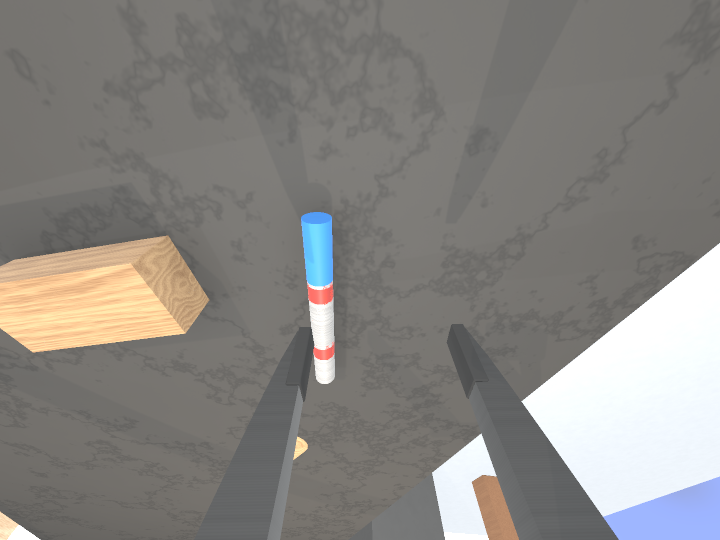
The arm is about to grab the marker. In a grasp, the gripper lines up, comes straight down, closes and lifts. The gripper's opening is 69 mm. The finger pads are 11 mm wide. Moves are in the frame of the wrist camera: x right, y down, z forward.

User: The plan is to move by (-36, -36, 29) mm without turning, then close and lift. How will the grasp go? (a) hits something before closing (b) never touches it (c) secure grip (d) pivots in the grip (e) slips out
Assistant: c

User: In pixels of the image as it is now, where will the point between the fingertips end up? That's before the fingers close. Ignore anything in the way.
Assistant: (318, 264)

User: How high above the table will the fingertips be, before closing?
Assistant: 3 mm

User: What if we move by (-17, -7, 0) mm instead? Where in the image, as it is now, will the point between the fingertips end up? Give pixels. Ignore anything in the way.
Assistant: (346, 320)

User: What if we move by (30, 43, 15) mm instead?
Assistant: (431, 403)

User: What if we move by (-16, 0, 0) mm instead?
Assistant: (349, 334)

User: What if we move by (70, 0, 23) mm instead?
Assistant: (495, 325)
